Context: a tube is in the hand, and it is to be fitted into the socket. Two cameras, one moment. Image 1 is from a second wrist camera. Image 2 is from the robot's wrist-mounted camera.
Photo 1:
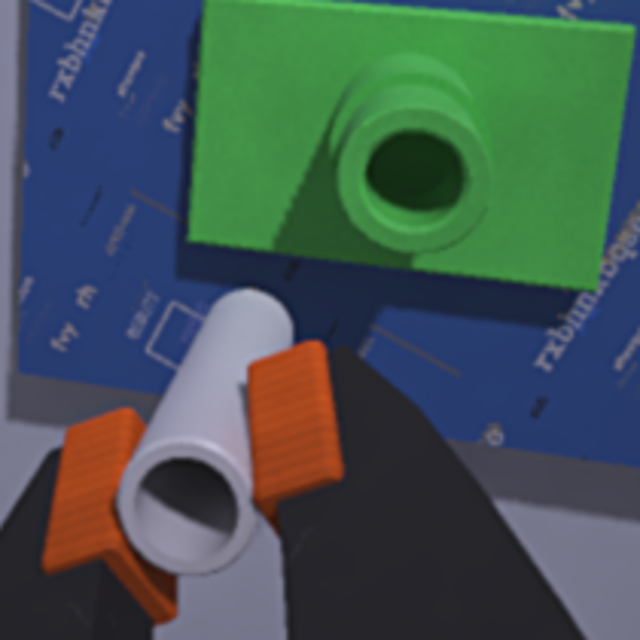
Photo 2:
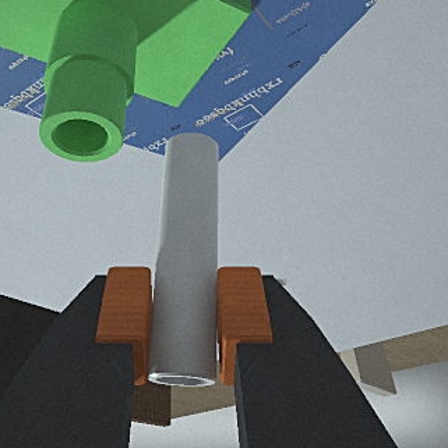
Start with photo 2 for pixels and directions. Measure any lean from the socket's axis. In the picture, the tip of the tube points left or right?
right

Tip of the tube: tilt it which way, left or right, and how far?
3° to the left

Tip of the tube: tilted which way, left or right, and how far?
3° to the right

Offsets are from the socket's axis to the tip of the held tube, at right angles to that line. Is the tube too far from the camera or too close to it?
Too close to the camera, by 13 mm.

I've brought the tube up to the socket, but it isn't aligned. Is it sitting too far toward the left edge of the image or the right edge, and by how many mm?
The right edge, 29 mm

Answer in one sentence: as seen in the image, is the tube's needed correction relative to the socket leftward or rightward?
Its needed correction is leftward.

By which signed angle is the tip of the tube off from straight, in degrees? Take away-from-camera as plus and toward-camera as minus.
-6°

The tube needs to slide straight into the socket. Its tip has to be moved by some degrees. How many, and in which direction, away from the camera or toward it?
6 degrees, away from the camera.
